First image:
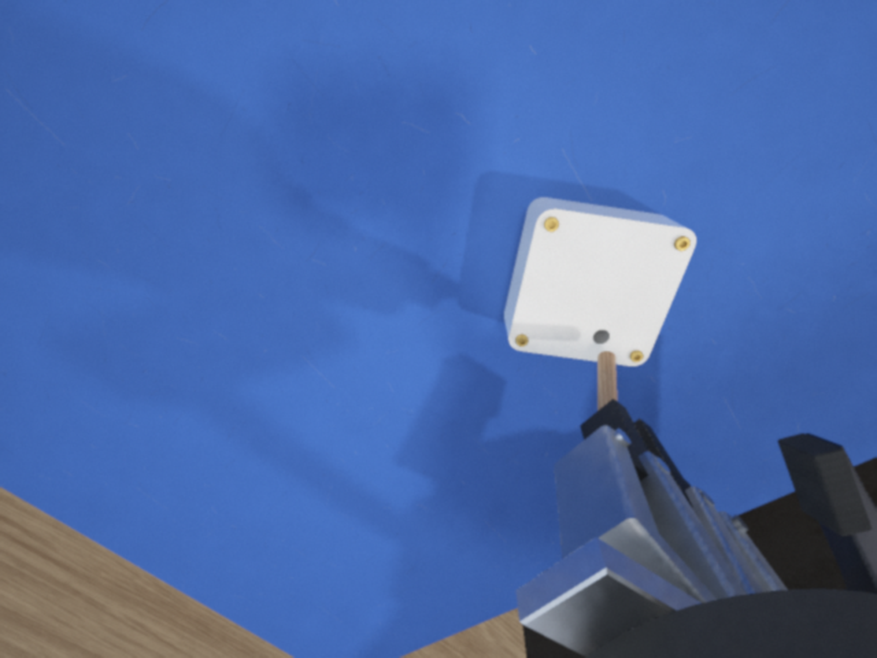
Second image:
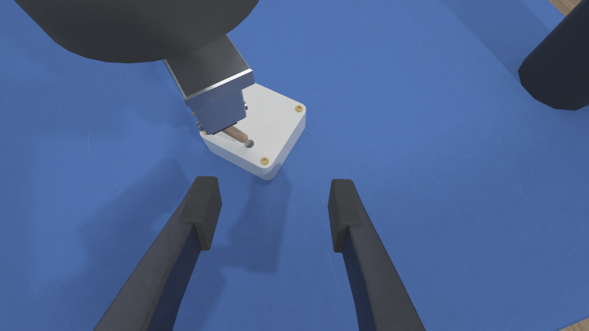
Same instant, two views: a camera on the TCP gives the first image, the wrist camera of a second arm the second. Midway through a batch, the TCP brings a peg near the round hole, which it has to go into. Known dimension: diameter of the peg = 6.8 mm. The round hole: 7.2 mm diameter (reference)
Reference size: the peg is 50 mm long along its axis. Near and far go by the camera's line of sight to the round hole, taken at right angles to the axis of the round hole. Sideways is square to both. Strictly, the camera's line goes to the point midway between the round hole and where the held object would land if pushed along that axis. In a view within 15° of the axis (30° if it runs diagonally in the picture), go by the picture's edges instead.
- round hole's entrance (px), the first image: (601, 336)
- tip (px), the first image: (606, 356)
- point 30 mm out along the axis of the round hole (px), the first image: (625, 377)
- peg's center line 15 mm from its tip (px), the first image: (607, 385)
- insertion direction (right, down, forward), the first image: [0.03, -0.46, 0.89]
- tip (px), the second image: (243, 138)
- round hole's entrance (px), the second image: (249, 143)
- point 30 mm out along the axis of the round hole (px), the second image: (241, 120)
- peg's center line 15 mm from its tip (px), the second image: (232, 131)
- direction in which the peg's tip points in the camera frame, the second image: [0.32, 0.21, 0.93]
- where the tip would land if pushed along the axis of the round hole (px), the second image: (246, 146)
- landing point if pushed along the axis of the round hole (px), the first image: (598, 342)
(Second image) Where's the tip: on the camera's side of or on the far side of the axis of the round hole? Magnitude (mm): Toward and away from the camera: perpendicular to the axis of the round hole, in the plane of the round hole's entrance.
1.5 mm to the camera's side
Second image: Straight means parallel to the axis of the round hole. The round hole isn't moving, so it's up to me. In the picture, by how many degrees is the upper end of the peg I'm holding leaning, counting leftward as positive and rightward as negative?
21°
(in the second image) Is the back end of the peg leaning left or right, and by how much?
Left, 21°
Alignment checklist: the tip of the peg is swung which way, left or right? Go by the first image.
right
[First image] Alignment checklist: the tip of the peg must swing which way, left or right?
left
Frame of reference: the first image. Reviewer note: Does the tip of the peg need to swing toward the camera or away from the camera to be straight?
The tip needs to swing 7° away from the camera.
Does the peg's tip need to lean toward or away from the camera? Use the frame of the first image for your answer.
It needs to lean away from the camera.
